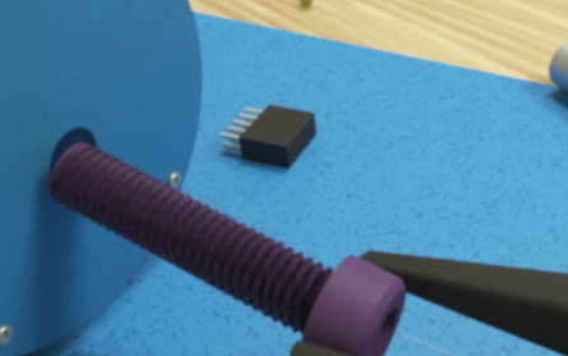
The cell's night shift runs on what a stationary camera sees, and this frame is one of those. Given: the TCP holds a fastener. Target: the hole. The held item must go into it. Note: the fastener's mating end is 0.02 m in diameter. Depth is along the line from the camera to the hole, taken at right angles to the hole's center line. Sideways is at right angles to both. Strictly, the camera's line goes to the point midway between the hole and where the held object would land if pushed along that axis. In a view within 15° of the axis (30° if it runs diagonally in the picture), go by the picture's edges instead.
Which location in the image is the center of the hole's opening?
(74, 159)

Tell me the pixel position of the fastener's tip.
(70, 171)

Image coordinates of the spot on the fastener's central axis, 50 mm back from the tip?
(203, 241)

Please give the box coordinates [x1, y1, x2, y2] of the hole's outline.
[49, 127, 96, 191]

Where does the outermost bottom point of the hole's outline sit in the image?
(62, 190)

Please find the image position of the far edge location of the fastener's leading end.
(85, 174)

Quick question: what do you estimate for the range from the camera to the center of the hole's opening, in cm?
30.6 cm

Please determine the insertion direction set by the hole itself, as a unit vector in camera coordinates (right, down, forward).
[-0.87, -0.15, 0.47]

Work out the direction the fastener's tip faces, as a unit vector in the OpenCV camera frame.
[-0.87, -0.34, 0.36]

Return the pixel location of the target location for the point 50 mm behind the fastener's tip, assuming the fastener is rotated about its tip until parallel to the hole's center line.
(200, 212)

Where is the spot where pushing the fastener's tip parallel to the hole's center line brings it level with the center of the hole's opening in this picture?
(61, 168)

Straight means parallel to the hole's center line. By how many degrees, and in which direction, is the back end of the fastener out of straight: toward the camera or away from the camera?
9°, away from the camera

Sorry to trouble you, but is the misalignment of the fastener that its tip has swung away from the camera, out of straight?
No

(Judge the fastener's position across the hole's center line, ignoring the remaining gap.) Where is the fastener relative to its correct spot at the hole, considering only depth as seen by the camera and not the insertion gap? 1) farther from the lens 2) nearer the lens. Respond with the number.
2

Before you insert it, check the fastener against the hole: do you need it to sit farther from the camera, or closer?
Farther

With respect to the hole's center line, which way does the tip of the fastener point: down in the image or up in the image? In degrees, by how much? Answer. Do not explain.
Up, 9°
